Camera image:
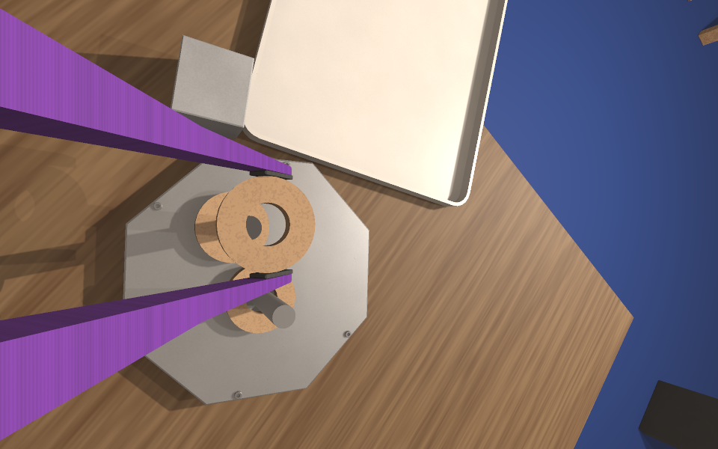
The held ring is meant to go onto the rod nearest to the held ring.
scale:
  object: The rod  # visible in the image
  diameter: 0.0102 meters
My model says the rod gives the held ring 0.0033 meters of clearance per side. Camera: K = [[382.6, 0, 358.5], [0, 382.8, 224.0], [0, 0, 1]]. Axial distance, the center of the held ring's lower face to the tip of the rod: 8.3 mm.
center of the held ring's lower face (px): (265,224)
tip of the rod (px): (249,227)
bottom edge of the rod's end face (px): (249,240)
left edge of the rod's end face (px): (236,227)
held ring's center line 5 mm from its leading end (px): (267,224)
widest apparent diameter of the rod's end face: 25 px
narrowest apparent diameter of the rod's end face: 24 px
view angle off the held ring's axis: 10 degrees
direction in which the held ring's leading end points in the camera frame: [-0.41, 0.00, 0.91]
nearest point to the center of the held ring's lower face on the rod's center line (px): (253,228)
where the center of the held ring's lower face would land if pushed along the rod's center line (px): (260,224)
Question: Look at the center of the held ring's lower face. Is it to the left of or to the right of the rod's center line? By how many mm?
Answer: right, 4.6 mm
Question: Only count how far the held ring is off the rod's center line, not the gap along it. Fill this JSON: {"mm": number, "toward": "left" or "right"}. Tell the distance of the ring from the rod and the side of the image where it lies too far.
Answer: {"mm": 4.6, "toward": "right"}
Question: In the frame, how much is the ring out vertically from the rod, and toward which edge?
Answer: 1.4 mm, toward the top edge
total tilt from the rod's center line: 2 degrees
